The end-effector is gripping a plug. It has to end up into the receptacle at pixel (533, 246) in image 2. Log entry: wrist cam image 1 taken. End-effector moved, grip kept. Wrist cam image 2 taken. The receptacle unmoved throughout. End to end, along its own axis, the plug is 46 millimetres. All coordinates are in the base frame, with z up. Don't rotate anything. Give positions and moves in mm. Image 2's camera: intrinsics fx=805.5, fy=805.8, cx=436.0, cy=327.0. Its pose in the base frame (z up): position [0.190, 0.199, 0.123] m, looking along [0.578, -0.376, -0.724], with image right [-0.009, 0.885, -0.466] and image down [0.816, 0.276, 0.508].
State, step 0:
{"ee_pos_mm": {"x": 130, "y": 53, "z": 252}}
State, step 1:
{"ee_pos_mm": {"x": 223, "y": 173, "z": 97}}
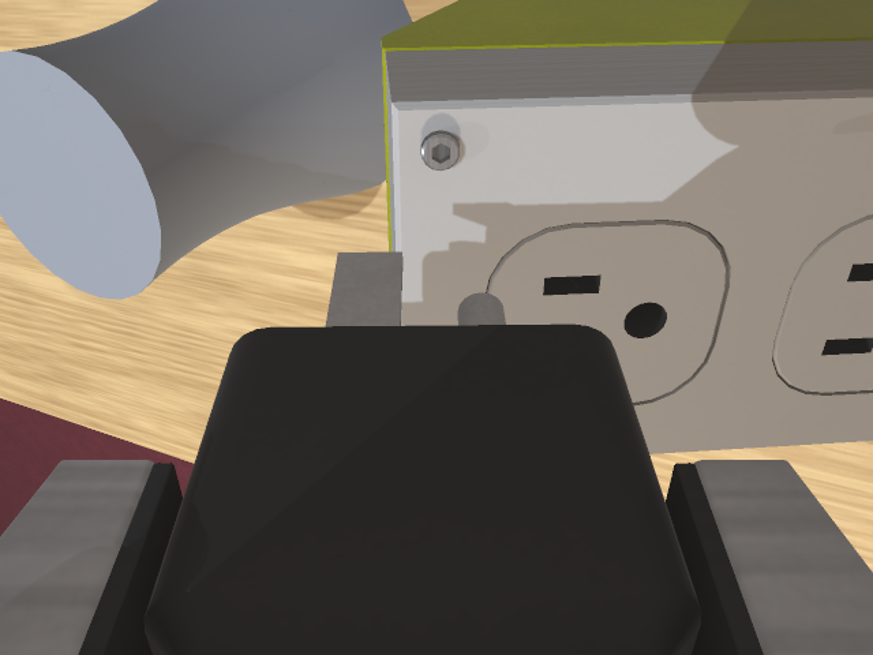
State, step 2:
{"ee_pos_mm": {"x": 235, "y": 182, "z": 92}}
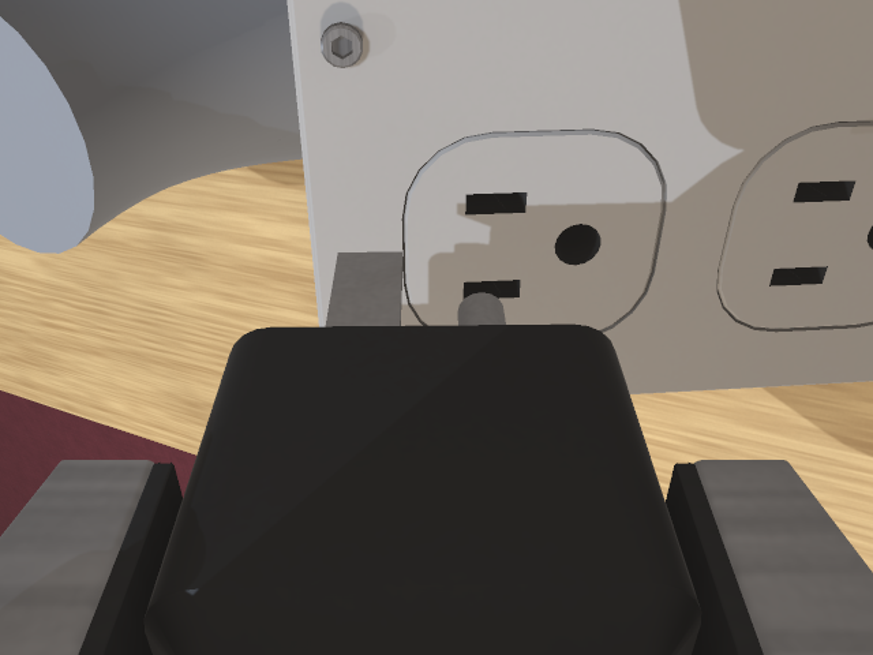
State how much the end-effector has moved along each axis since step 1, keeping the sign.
{"x": 12, "y": 9, "z": -5}

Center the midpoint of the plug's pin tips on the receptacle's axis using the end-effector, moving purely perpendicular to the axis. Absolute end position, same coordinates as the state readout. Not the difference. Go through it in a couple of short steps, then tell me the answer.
Now at {"x": 235, "y": 182, "z": 92}
Move by {"x": 5, "y": 13, "z": -9}
x: 235 + 5 = 240
y: 182 + 13 = 195
z: 92 - 9 = 83
=> {"x": 240, "y": 195, "z": 83}

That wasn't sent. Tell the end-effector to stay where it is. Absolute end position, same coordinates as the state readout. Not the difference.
{"x": 235, "y": 182, "z": 92}
